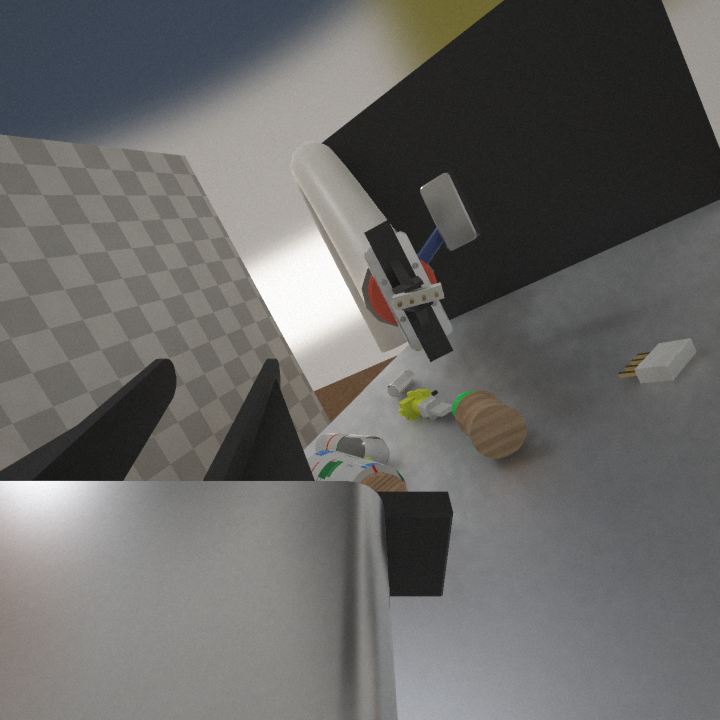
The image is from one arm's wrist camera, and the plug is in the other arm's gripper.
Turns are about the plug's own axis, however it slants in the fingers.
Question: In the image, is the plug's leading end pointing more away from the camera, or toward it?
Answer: toward
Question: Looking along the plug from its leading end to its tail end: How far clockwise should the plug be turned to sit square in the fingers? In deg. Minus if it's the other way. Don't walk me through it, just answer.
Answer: -12
